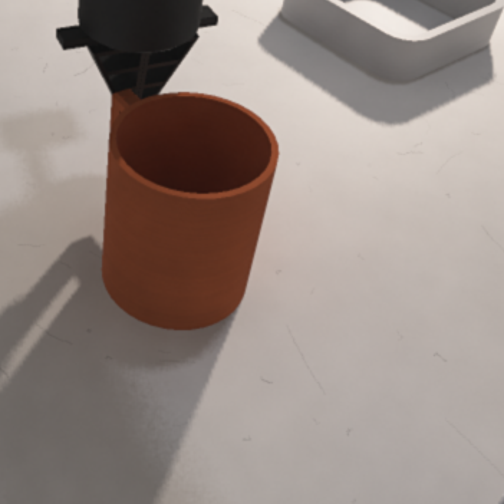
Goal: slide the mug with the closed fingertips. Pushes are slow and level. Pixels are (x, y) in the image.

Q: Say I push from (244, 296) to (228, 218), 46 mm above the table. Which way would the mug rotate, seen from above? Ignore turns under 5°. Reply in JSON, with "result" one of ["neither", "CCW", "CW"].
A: {"result": "CCW"}
